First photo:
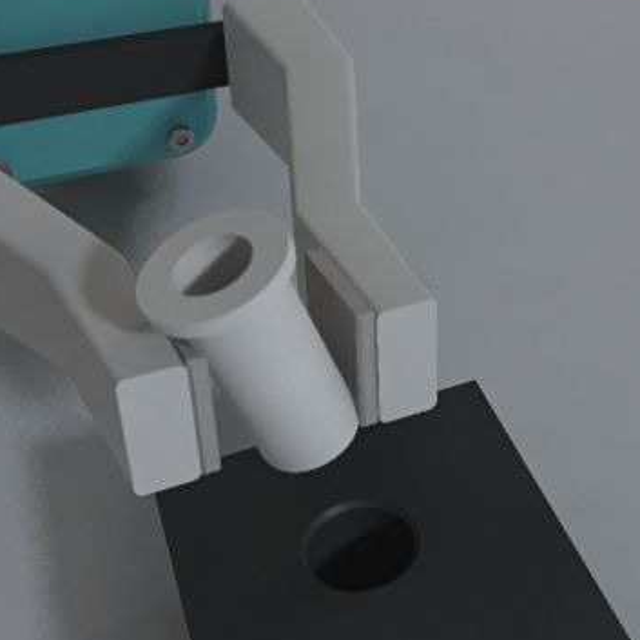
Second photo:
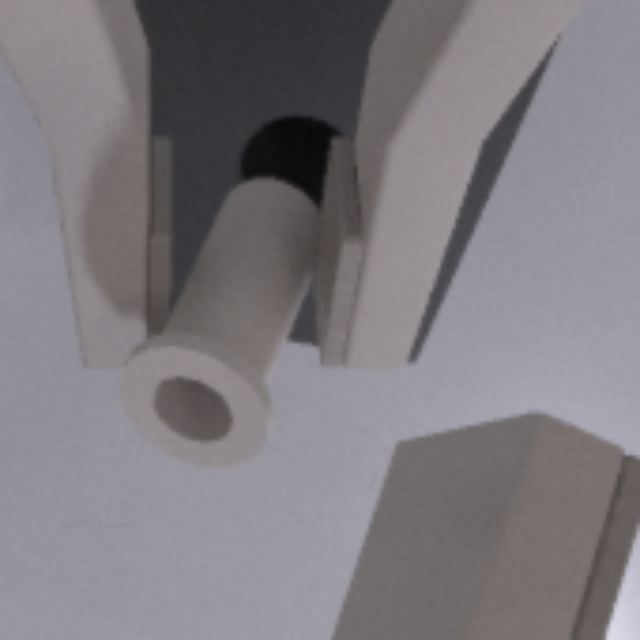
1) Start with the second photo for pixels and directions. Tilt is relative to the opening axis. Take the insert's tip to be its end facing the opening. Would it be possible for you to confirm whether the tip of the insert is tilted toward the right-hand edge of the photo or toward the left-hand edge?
It is tilted toward the right-hand edge.
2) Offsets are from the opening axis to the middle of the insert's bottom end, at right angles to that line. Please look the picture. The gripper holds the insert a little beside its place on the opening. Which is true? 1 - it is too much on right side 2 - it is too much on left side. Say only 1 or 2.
2
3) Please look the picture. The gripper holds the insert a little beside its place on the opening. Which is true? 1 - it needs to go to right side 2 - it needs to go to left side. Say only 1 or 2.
1
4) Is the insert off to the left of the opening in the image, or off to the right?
It's off to the left.
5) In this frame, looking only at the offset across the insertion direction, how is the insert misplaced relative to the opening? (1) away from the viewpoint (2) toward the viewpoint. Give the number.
2
